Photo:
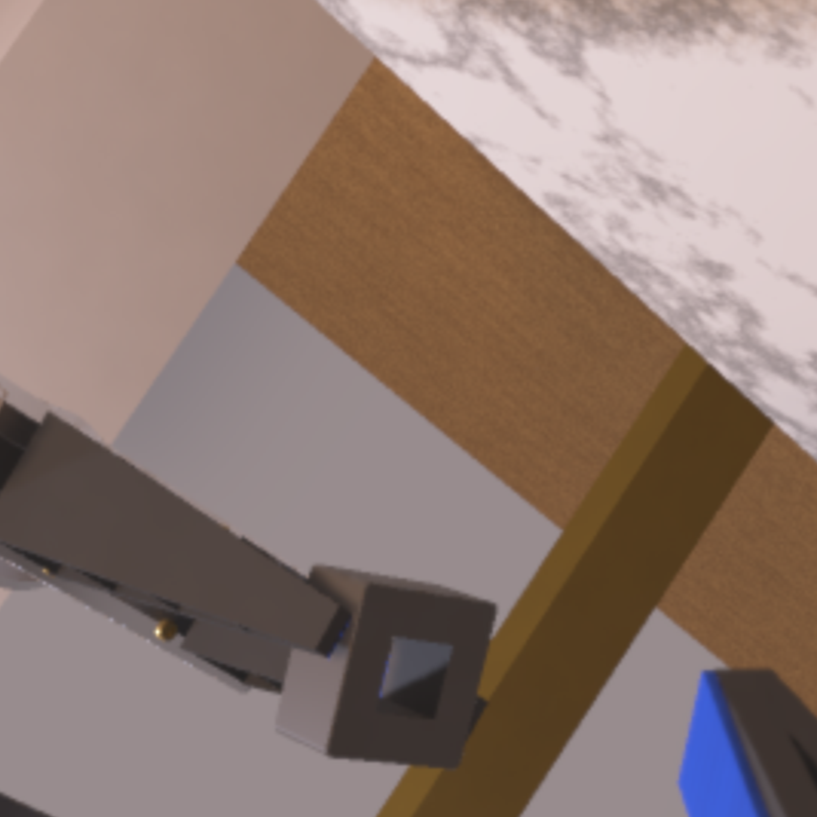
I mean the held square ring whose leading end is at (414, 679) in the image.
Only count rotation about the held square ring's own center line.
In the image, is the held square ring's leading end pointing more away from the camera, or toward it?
toward
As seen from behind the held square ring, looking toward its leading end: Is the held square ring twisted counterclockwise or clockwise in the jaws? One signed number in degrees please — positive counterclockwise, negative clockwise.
-18
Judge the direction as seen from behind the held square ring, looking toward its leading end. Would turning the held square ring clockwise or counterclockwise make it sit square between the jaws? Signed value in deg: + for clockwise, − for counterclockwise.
-18
